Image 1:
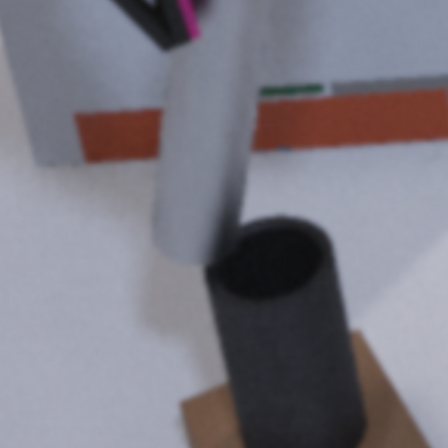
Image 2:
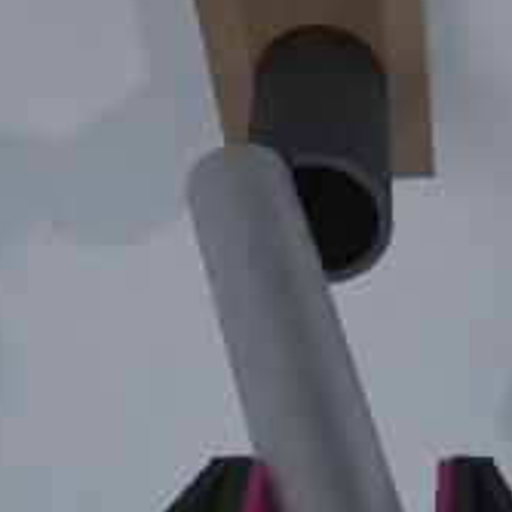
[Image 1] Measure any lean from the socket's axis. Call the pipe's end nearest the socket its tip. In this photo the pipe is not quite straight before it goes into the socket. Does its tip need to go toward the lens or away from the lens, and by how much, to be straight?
Toward the lens, 7°

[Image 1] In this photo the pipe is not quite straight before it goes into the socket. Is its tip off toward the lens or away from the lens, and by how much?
Away from the lens, 7°

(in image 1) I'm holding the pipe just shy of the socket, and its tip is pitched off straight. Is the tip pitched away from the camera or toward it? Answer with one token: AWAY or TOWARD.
AWAY

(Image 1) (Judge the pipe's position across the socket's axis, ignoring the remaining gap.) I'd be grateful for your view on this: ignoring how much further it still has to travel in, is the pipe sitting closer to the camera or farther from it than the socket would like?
farther

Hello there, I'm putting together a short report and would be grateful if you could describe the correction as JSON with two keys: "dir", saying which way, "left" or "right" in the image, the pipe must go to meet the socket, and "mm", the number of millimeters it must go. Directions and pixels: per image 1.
{"dir": "right", "mm": 7.8}

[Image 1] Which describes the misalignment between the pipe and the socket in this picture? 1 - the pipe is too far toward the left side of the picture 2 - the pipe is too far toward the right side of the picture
1

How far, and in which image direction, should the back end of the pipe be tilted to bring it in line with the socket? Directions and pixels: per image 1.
14° to the left
